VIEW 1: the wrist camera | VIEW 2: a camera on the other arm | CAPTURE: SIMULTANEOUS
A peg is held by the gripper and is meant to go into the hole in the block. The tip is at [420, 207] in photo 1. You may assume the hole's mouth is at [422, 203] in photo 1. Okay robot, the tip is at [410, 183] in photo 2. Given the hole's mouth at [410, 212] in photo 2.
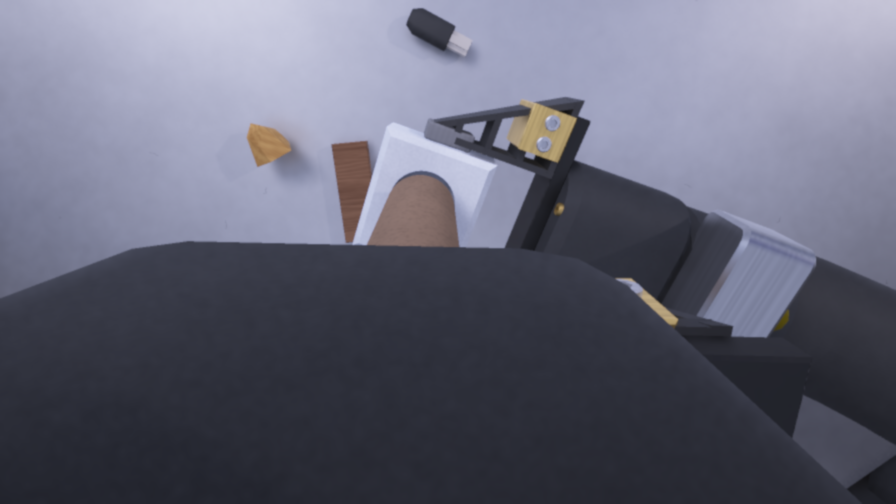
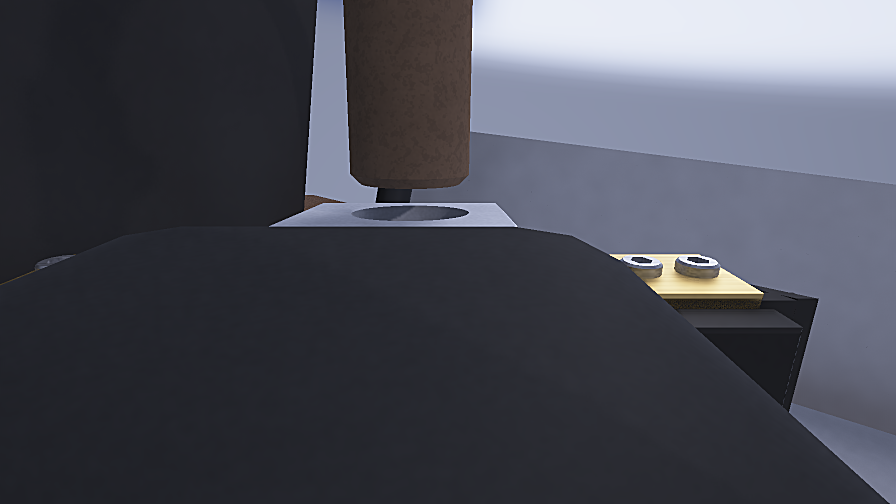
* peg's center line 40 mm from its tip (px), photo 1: [415, 243]
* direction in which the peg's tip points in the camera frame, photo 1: [-0.02, -0.34, 0.94]
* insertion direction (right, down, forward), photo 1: [0.02, -0.34, 0.94]
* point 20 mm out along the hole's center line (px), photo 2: [409, 115]
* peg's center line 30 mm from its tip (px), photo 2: [408, 29]
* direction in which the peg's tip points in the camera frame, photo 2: [-0.01, 0.97, 0.25]
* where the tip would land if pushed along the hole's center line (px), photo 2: [410, 212]
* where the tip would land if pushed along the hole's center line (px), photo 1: [421, 203]
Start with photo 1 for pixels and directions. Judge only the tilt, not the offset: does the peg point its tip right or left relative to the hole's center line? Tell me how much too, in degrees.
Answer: left, 2°
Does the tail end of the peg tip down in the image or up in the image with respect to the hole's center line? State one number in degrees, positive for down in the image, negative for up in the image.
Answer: 0
